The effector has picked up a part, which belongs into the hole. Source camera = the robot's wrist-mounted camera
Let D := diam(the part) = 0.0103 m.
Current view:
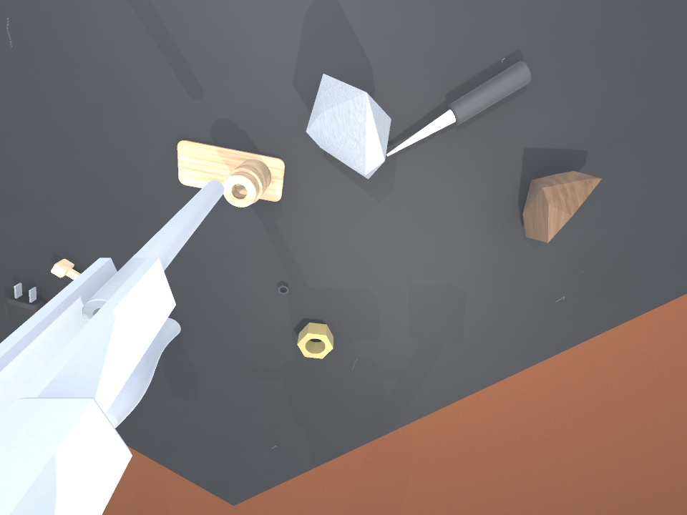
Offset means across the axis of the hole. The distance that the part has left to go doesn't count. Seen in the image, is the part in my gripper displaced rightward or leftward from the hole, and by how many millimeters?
Leftward, 5.0 mm

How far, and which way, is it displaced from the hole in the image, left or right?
5.0 mm left

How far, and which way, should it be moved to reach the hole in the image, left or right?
5.0 mm right

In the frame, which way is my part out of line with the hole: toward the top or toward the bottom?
top

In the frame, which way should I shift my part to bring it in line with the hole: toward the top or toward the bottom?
bottom

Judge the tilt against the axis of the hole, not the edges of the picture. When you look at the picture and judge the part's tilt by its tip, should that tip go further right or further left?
The tip should go further right.

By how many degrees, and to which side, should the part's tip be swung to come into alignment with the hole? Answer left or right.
6 degrees, right
